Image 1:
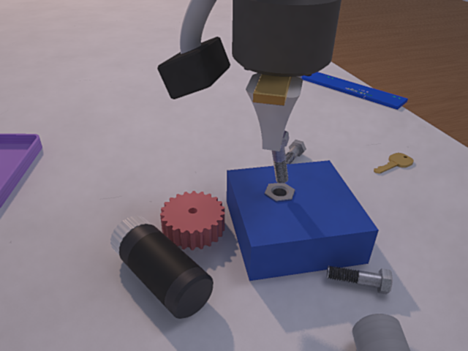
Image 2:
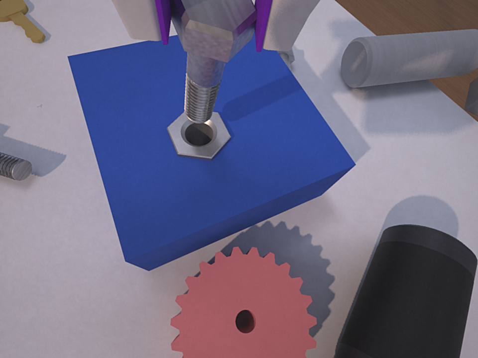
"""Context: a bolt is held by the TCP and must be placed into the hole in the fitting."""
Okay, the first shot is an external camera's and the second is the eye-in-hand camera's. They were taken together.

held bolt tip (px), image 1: (282, 179)
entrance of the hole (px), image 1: (279, 190)
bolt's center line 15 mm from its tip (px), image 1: (280, 164)
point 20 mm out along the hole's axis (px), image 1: (282, 170)
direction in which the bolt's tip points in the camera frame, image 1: [0.17, 0.75, 0.64]
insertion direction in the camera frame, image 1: [-0.02, 0.81, 0.58]
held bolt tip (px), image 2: (198, 111)
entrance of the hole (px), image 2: (199, 131)
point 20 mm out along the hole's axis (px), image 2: (197, 95)
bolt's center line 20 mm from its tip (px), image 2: (204, 75)
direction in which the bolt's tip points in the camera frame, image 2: [-0.23, 0.25, 0.94]
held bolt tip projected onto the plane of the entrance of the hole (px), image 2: (199, 130)
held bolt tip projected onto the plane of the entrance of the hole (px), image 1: (280, 191)

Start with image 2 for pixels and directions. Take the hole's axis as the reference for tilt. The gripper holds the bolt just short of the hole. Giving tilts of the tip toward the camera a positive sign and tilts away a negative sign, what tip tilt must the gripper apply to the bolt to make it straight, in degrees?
+10.4°

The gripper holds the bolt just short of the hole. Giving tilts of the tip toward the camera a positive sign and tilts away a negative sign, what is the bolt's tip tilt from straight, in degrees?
-10.4°

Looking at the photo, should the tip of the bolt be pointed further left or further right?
It should be pointed further right.

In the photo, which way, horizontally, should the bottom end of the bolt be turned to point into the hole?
Right

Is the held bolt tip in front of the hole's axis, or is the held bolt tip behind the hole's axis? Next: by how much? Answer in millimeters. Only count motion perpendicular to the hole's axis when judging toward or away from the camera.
1 mm behind

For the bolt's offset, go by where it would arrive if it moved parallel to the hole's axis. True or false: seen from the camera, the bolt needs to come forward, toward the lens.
True
